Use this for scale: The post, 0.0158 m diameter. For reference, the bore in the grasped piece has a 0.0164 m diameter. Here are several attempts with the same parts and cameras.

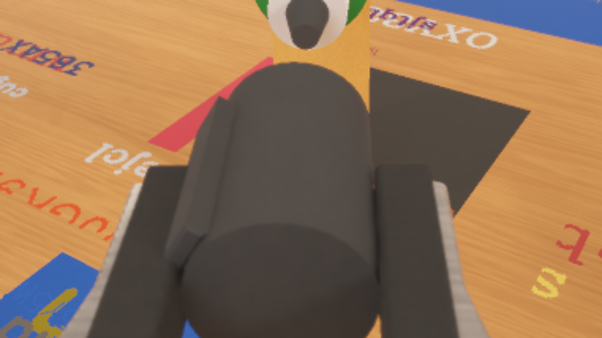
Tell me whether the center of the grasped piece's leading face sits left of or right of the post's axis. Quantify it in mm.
Left, 0.1 mm
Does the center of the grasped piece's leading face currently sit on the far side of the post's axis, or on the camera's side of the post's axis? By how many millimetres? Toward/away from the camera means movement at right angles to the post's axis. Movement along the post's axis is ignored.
Camera's side, 0.1 mm
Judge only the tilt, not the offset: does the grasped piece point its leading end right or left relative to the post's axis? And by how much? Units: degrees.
0°
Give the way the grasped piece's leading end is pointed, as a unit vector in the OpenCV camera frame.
[0.02, -0.47, 0.88]

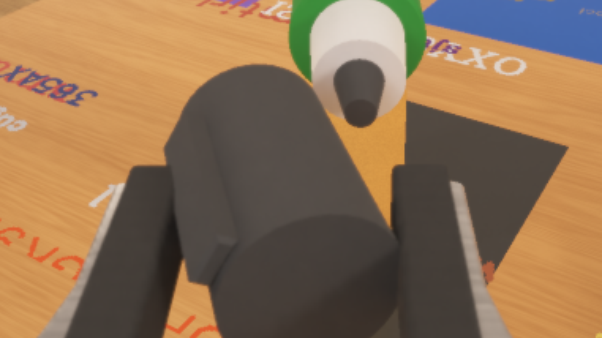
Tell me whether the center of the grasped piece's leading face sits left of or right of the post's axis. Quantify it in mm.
Left, 15.0 mm
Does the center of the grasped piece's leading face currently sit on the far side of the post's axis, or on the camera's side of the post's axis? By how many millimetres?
Far side, 1.1 mm
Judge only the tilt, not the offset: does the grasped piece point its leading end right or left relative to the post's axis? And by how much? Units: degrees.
Left, 17°
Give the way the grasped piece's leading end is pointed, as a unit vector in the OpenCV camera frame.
[-0.28, -0.45, 0.85]
